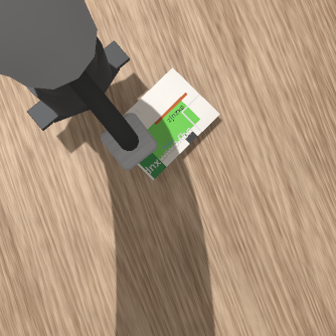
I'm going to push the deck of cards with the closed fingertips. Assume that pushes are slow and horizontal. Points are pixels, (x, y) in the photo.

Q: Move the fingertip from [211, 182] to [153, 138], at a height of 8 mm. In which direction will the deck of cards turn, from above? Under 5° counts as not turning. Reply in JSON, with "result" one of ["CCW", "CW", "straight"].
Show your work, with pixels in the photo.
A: In the photo, it goes mostly left.
The center of mass is at [162, 124].
The push's line passes below the center of mass.
Pushing left, below the center of mass, turns it clockwise.
Answer: {"result": "CW"}
